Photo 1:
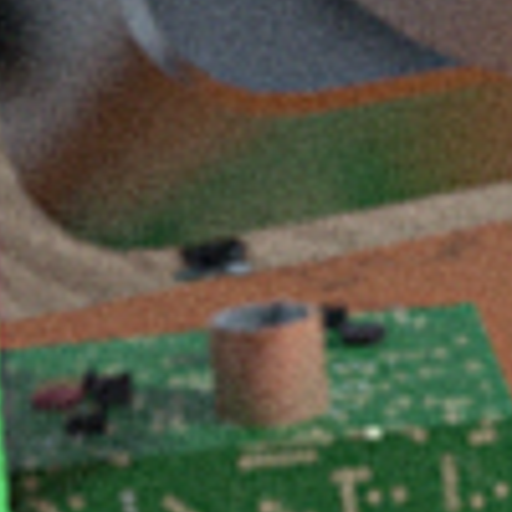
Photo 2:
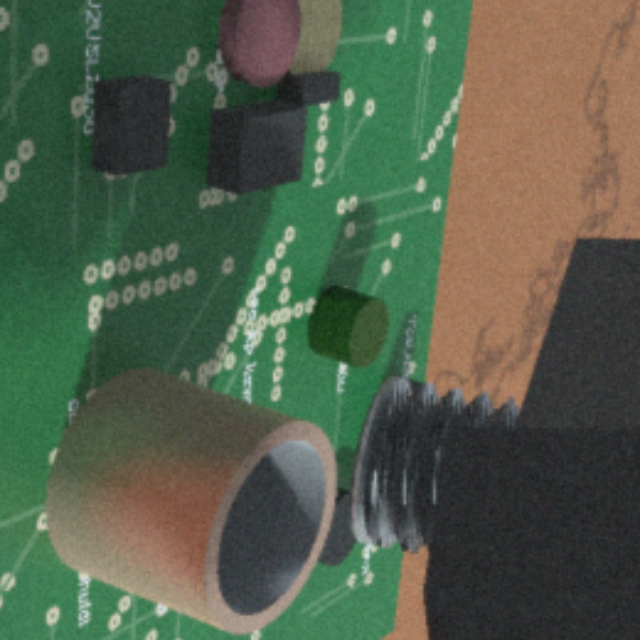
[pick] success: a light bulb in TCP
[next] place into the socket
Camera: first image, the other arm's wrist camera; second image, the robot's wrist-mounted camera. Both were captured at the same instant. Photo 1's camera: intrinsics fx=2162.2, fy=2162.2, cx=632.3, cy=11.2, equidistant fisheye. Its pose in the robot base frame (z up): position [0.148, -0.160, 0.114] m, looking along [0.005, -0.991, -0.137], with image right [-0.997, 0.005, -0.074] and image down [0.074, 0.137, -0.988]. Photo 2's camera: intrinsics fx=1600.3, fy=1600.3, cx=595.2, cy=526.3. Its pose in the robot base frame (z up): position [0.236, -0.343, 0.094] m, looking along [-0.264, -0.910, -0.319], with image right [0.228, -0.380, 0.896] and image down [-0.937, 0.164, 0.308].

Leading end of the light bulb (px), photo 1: [215, 277]
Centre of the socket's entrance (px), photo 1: [262, 316]
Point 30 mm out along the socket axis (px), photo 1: [237, 94]
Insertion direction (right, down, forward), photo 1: [0.07, 0.99, 0.14]
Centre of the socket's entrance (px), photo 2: [274, 528]
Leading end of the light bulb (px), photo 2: [373, 458]
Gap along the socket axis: 5 mm
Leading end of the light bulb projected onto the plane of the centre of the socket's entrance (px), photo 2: [312, 437]
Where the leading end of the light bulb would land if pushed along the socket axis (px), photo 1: [220, 313]
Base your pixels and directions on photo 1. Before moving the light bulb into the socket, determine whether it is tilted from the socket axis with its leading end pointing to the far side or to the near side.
Near side
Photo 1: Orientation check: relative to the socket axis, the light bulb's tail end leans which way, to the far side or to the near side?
Far side
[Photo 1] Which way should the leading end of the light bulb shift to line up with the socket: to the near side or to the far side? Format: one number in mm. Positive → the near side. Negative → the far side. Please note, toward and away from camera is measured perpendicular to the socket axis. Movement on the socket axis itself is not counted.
+4
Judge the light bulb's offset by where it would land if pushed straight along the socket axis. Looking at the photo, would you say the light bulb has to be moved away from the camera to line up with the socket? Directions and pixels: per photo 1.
No
